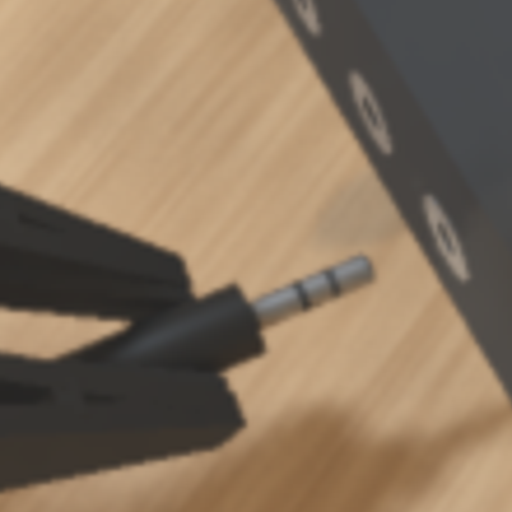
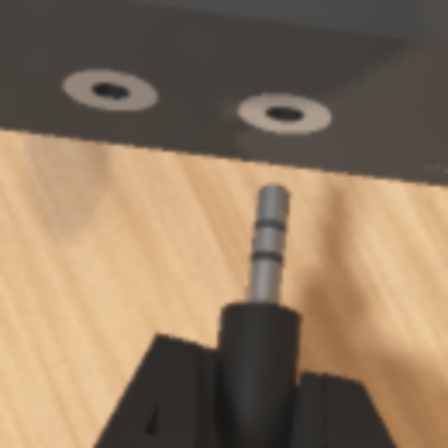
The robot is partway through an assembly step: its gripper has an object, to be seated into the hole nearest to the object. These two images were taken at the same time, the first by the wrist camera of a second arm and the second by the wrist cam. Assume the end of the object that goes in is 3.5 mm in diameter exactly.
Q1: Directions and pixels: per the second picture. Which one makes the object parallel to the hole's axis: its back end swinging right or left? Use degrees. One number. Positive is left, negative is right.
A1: 0

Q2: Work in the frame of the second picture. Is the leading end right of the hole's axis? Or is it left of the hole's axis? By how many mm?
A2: Left, 0.3 mm
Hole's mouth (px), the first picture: (446, 238)
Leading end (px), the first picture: (370, 266)
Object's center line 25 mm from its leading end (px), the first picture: (153, 359)
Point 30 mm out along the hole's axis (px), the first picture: (191, 354)
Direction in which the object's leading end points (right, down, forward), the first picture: [0.88, -0.40, 0.27]
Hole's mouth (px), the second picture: (284, 114)
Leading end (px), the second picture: (274, 188)
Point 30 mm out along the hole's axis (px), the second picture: (258, 386)
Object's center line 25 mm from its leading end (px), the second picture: (250, 420)
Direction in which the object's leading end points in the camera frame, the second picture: [0.09, -0.90, 0.42]
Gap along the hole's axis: 8.8 mm
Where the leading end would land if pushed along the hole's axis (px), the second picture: (281, 112)
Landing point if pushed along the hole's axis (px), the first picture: (444, 233)
